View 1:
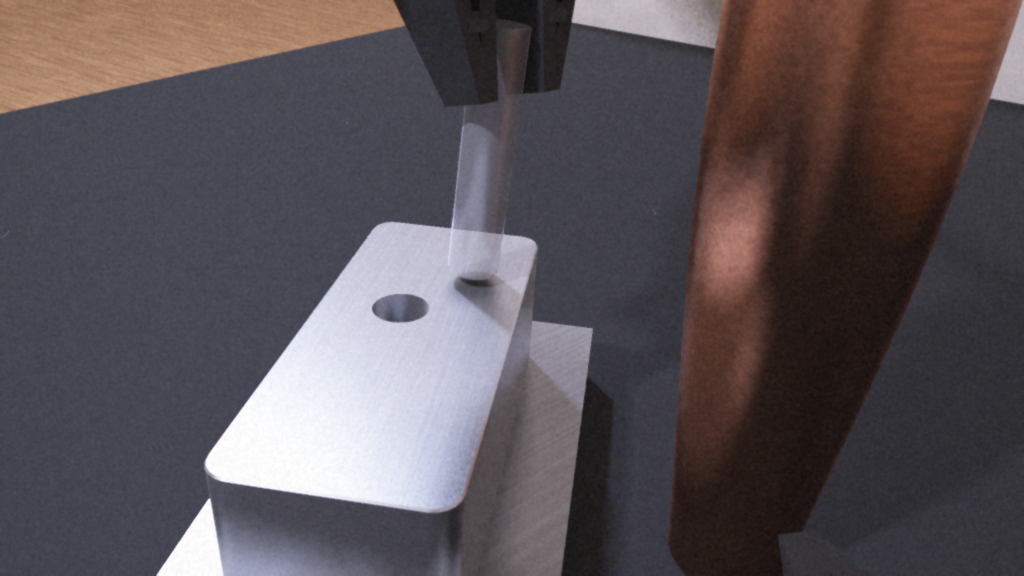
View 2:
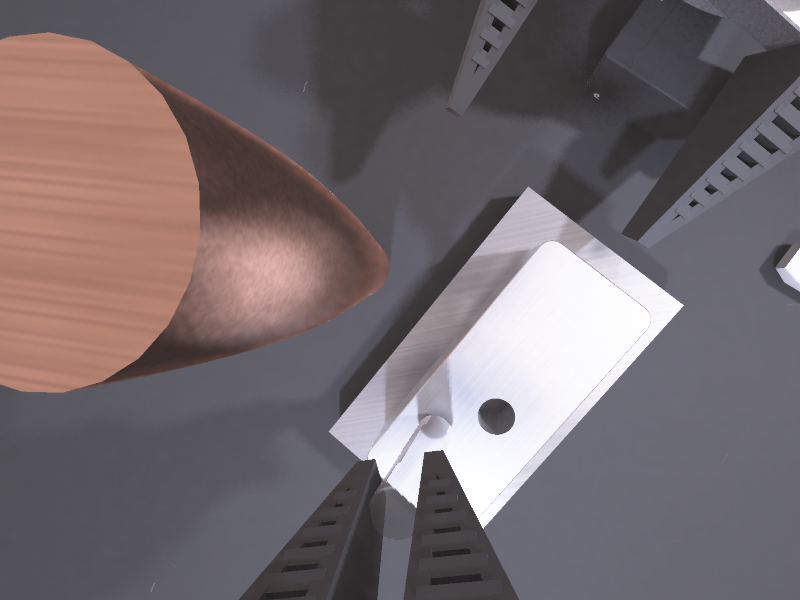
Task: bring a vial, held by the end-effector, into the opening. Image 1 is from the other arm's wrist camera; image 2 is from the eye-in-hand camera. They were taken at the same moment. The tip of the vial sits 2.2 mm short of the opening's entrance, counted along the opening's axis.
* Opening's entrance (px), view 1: (400,307)
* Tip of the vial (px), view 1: (472,269)
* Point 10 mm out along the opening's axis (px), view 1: (400,264)
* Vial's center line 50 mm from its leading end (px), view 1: (501,33)
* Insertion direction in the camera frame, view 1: [-0.05, 0.87, 0.49]
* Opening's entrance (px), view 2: (496,416)
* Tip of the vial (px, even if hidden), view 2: (435,431)
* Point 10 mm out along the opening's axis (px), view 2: (498,426)
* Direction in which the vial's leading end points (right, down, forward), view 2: [0.24, -0.04, 0.97]
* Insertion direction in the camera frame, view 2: [0.15, -0.03, 0.99]
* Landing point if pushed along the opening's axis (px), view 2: (435,429)
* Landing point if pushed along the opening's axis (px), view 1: (472,278)
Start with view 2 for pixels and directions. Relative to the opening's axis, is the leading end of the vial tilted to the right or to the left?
Right
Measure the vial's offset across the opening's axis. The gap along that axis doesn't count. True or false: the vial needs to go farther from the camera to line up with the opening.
False
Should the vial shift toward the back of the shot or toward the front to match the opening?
Toward the front
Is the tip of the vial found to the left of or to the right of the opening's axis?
Left
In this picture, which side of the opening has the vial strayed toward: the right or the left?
It has strayed toward the left.
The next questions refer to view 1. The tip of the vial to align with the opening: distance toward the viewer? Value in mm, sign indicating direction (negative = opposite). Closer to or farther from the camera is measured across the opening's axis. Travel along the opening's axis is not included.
12.7
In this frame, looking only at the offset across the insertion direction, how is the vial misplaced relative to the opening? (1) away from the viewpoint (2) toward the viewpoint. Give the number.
1
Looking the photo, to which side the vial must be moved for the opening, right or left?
Left
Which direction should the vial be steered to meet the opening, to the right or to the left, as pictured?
It should be steered to the left.
